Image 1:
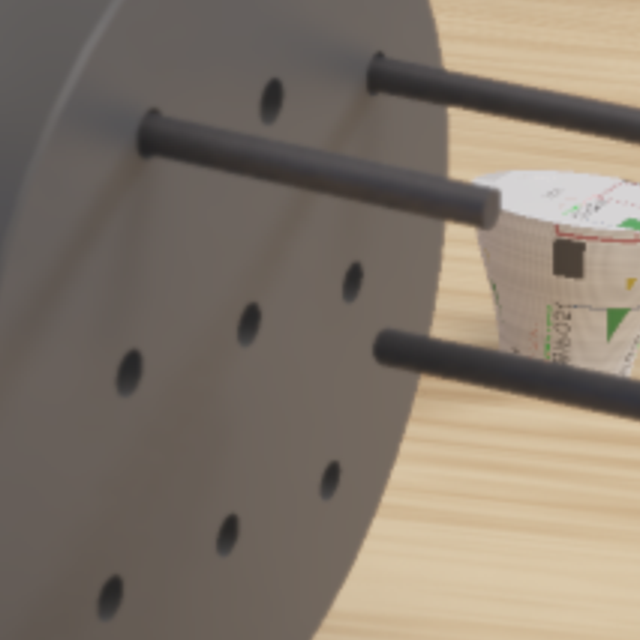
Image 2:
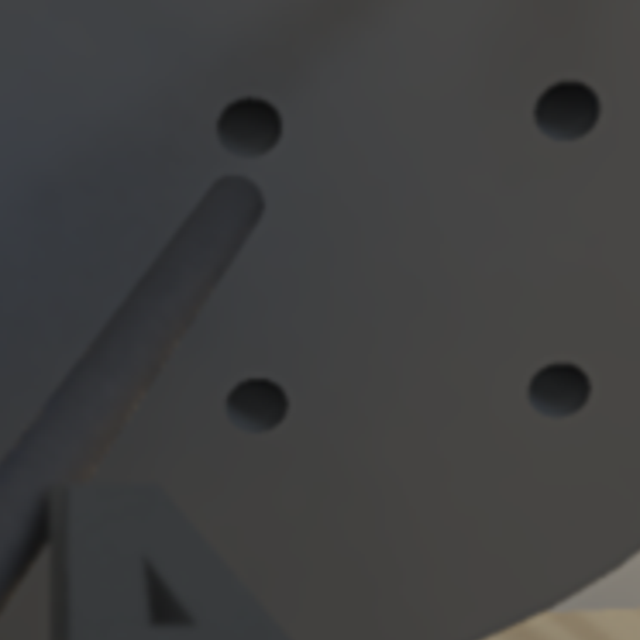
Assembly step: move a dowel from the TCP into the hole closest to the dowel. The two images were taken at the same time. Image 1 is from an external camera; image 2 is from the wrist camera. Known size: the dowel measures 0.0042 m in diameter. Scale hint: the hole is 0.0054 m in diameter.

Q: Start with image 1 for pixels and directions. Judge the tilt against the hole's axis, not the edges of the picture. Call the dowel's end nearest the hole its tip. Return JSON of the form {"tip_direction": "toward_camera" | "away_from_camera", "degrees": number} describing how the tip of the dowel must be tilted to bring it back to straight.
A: {"tip_direction": "toward_camera", "degrees": 19.1}
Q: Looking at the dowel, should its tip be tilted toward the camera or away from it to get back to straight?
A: toward
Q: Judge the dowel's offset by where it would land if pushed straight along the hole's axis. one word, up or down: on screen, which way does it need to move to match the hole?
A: down
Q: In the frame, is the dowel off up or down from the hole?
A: up
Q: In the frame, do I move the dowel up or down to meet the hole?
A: down
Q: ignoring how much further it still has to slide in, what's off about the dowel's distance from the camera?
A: it's too close
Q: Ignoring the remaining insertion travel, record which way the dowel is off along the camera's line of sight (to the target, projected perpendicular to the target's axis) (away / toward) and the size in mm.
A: Toward, 3.3 mm
